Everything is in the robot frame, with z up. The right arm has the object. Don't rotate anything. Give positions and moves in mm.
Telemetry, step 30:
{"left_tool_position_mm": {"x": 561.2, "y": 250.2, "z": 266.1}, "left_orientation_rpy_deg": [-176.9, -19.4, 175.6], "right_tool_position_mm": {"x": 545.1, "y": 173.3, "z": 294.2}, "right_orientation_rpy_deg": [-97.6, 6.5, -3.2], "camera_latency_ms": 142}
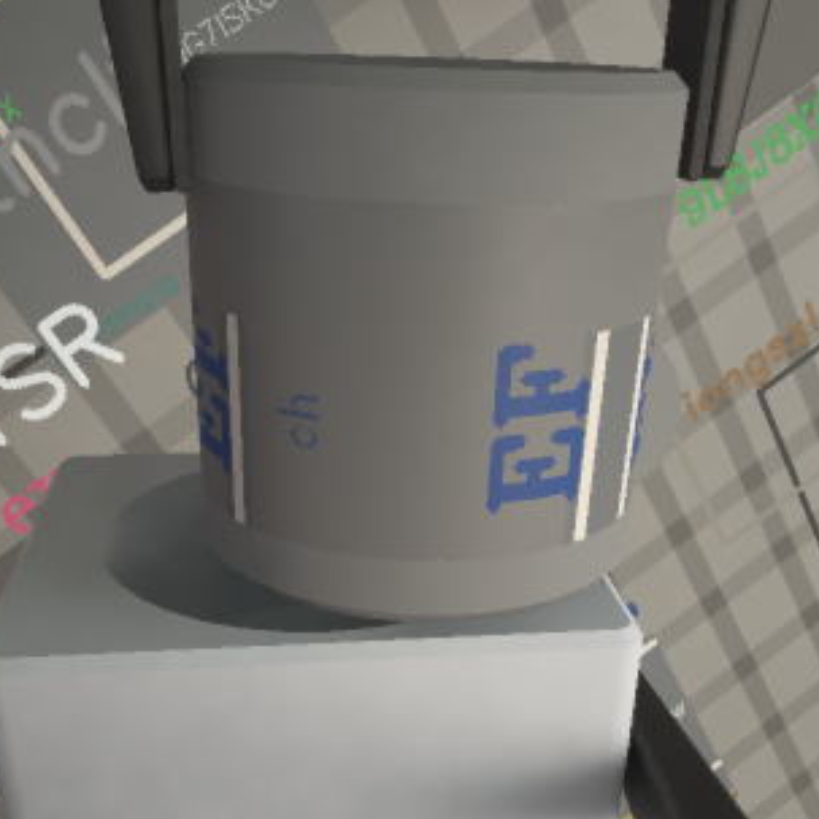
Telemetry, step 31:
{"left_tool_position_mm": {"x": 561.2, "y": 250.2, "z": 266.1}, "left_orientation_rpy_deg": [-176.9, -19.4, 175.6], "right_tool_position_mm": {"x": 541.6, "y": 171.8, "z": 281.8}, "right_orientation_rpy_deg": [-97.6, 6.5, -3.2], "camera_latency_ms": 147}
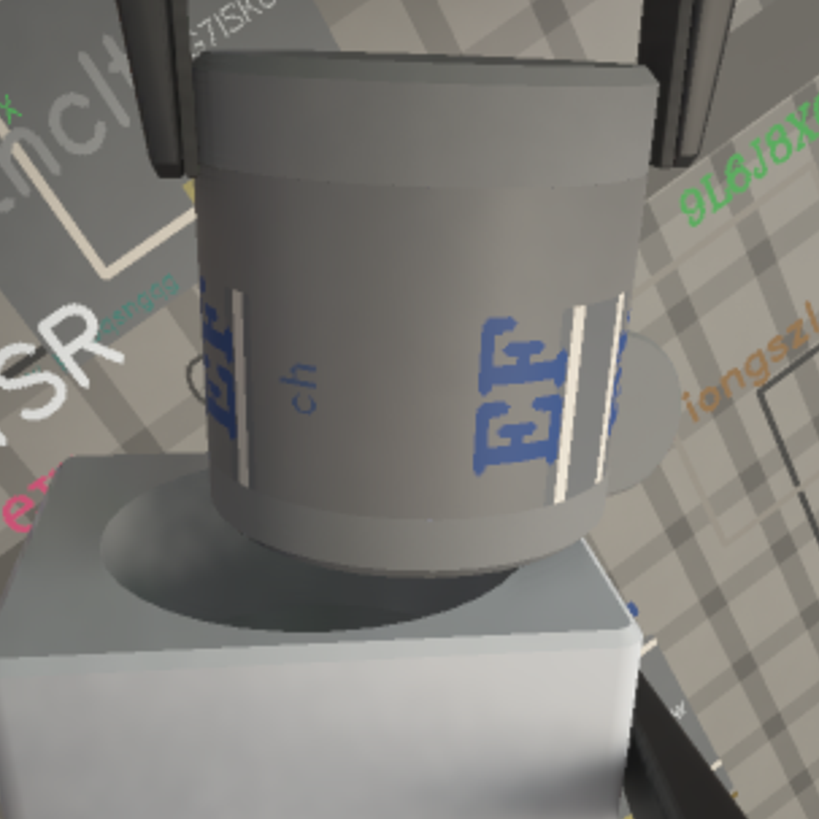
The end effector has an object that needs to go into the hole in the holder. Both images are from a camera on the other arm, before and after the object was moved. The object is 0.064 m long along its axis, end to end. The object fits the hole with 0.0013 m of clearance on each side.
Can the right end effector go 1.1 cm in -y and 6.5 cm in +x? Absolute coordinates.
{"x": 606.6, "y": 160.8, "z": 281.8}
